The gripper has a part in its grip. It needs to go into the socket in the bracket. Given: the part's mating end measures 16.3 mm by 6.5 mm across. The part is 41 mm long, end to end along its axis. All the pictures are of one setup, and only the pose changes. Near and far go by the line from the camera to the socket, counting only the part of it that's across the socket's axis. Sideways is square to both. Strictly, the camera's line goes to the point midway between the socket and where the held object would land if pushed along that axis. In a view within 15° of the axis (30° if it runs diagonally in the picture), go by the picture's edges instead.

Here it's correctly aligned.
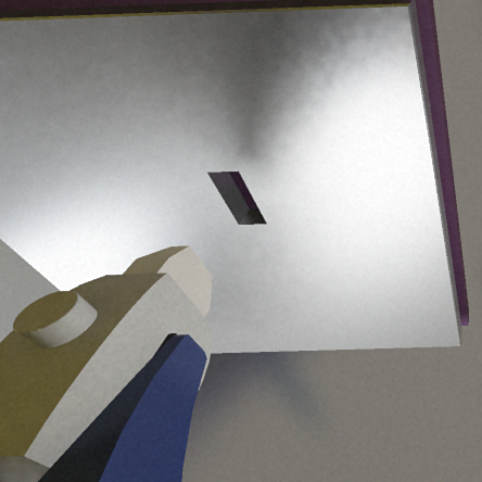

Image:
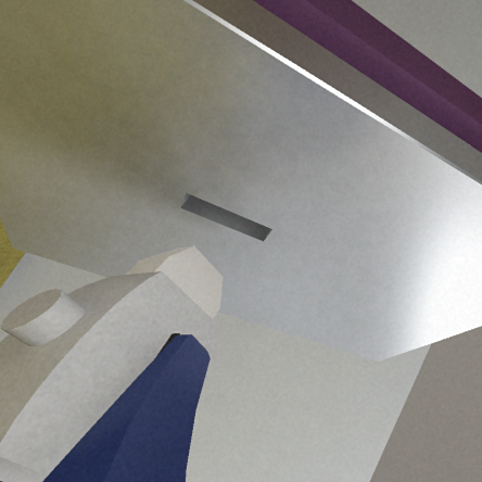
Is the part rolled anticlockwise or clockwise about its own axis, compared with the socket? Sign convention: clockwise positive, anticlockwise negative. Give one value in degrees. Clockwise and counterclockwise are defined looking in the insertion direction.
+37.7

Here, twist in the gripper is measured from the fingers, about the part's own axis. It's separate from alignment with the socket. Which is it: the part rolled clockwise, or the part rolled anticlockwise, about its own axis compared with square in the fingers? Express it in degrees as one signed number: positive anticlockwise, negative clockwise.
+9.5

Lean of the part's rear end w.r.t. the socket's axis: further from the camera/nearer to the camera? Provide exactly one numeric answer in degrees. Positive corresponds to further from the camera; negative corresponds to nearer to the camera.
-11.5

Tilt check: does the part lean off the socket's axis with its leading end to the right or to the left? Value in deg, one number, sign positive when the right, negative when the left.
+6.9

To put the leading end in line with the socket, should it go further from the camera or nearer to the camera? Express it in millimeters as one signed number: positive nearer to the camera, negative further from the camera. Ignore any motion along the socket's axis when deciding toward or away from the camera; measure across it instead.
+5.8
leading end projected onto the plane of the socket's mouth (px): [222, 228]

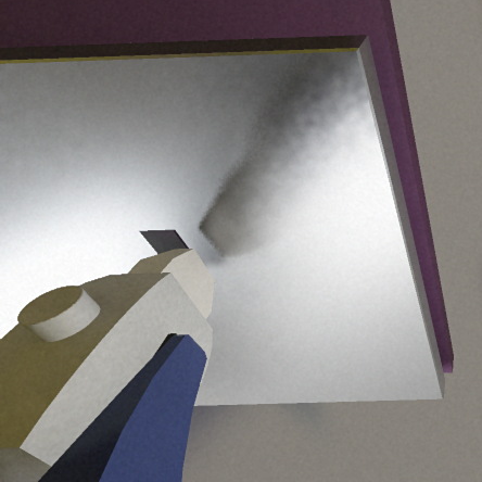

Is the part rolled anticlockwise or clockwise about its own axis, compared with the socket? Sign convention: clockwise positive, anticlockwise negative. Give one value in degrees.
0.0

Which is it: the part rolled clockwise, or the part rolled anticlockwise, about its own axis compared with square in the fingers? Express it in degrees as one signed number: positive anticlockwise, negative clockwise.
0.0

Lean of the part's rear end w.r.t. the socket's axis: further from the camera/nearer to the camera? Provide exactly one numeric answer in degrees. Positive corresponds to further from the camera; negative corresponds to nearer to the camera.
-2.0

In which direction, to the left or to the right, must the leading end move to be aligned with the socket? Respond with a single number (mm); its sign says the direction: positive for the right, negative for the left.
-3.5

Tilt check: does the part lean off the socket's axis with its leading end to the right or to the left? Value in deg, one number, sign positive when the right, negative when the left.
+2.6

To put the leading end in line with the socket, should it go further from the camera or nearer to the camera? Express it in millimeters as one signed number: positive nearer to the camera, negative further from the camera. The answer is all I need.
-4.3
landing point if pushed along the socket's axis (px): [202, 256]

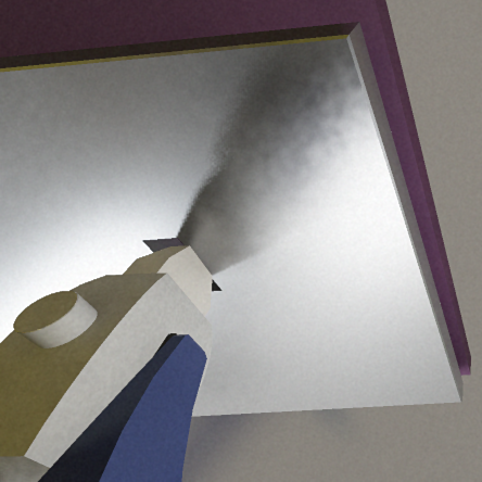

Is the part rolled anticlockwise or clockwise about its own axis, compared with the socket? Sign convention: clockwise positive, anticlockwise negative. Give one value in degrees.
+3.3

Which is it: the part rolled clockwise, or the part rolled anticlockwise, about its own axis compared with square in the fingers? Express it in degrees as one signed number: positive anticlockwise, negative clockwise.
0.0

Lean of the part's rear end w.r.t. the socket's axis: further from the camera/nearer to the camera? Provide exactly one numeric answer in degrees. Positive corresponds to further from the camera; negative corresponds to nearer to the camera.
0.0

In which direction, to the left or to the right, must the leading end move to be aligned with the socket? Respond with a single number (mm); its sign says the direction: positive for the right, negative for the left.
-0.7

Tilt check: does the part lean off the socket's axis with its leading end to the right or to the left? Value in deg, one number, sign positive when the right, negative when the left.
0.0

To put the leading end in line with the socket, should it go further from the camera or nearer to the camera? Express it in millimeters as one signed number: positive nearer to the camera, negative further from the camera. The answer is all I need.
-3.2
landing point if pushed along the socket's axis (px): [192, 261]

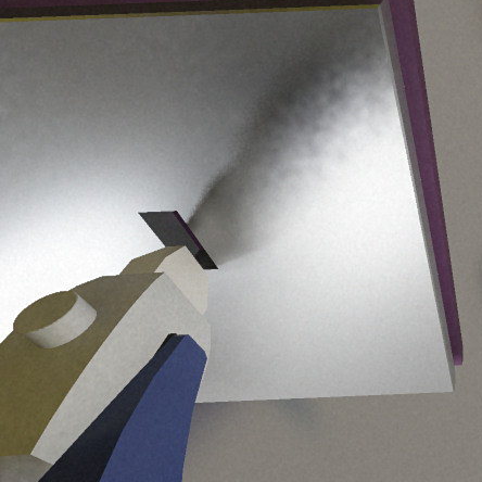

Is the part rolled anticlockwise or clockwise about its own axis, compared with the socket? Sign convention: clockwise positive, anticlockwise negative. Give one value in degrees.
-0.2

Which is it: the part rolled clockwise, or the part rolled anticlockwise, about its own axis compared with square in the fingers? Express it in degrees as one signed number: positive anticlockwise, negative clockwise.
0.0

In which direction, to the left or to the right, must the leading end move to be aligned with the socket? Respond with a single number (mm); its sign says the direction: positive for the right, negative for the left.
-3.3

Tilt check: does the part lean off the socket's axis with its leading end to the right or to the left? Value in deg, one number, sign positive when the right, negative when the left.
-0.9

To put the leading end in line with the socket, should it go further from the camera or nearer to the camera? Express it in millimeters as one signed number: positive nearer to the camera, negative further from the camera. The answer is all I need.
+3.3
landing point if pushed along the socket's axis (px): [191, 257]
